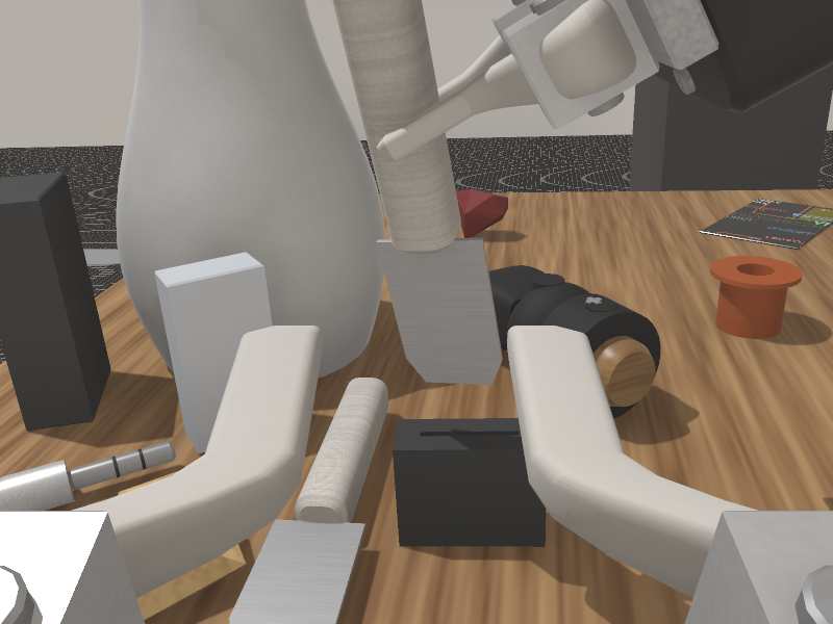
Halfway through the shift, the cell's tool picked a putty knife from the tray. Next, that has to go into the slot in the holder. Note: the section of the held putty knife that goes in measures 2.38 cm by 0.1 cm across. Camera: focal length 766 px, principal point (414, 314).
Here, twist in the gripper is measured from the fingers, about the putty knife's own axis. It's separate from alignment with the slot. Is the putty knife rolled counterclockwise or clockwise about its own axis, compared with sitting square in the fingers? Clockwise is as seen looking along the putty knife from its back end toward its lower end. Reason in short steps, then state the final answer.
Across its lower end, its midline runs from (427, 381) to (491, 384)
Square in the fingers, that would run from (426, 387) to (491, 378)
So it's rolled about 14° clockwise
Answer: Clockwise
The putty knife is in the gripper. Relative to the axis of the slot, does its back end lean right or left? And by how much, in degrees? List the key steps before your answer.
Lower end at (458, 382)
50 mm back along its center line: (421, 207)
If it were straight, that would be at (452, 183)
The difference has a component of 30.5 px left
At about 4.66 px/mm, that's 30.5 / 4.66 = 6.5 mm
Its back end leans asin(6.5 / 50) = 7° that way, so its lower end points right
Answer: Left, 7°
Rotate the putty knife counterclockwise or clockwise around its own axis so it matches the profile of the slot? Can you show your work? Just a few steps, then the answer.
Across its lower end, its midline runs from (427, 381) to (491, 384)
Matched to the slot, that would run from (426, 386) to (491, 378)
So it's rolled about 13° clockwise
Answer: Counterclockwise
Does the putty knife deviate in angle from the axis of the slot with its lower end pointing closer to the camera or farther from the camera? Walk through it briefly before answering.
If it were straight, the putty knife would be seen about 62° from end-on
It's seen about 48° from end-on
Its back end leans 62 - 48 = 14° closer to the camera, so its lower end points farther from the camera
Answer: Farther
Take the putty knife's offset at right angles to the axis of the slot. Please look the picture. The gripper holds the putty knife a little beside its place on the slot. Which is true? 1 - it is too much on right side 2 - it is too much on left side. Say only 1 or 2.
2
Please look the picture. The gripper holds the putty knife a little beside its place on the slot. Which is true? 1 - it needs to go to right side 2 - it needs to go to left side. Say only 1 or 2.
1
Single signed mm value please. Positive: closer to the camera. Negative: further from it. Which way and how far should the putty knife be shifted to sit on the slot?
2.3
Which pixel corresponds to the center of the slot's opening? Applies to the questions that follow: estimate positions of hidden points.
(469, 433)
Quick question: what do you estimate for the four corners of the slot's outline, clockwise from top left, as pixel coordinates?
(420, 431), (518, 431), (519, 435), (419, 436)
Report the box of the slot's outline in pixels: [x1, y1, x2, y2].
[419, 431, 519, 436]
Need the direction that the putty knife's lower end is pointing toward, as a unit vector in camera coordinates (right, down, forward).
[0.19, 0.79, 0.59]
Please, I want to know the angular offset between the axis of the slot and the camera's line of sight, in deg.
58°
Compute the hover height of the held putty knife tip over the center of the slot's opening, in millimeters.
13.3 mm
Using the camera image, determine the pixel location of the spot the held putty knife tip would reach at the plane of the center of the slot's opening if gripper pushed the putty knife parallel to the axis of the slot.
(460, 428)
